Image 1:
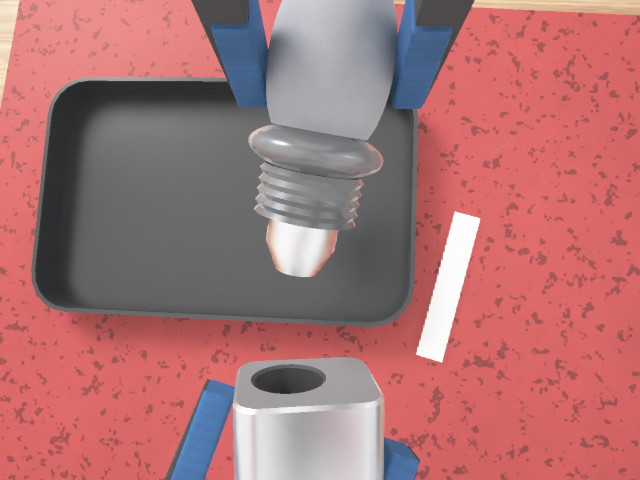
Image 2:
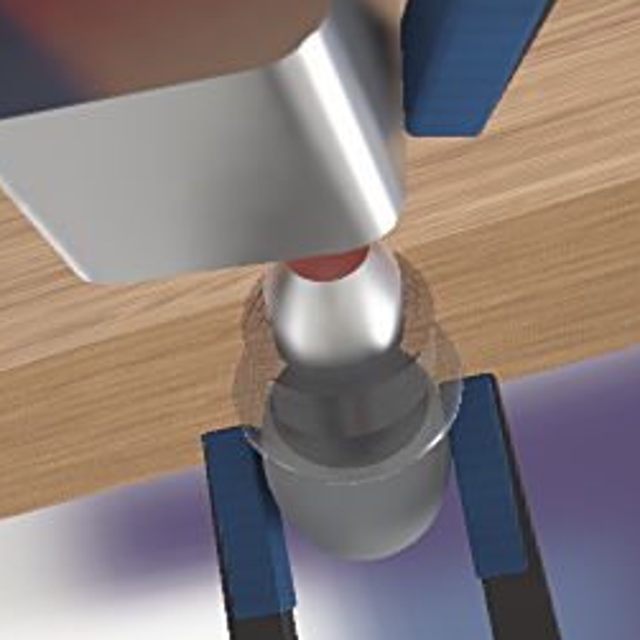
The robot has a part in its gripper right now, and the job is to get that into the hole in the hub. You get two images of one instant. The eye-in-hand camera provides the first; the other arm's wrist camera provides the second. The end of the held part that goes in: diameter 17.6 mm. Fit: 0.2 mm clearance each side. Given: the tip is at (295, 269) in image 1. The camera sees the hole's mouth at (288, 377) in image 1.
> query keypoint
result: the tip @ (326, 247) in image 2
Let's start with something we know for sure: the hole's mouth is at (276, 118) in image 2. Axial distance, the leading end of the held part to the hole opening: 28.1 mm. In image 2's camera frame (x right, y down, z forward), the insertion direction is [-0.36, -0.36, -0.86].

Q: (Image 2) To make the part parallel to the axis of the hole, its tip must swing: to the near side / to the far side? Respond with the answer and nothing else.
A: near side
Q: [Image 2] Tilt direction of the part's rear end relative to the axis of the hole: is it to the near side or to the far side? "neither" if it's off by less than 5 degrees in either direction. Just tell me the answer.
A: neither
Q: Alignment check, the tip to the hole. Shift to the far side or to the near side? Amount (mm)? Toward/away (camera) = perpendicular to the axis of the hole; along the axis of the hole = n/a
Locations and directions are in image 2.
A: near side, 2 mm
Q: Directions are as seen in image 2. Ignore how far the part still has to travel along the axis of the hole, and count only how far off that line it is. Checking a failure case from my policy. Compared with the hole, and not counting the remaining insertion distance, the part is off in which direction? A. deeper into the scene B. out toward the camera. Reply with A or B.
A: A
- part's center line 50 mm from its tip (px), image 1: (330, 67)
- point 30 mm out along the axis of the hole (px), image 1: (287, 263)
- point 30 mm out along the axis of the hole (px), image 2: (347, 263)
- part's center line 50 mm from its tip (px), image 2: (356, 450)
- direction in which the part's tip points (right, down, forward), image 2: [-0.19, -0.49, -0.85]
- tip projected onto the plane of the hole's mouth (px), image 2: (256, 110)
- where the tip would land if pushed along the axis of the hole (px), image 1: (296, 375)
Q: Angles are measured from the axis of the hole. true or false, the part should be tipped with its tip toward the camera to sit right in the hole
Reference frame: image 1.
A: true
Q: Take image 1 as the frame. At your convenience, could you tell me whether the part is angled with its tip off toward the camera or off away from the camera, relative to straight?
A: Away
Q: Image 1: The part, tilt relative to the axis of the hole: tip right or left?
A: left
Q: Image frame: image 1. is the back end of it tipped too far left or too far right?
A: right
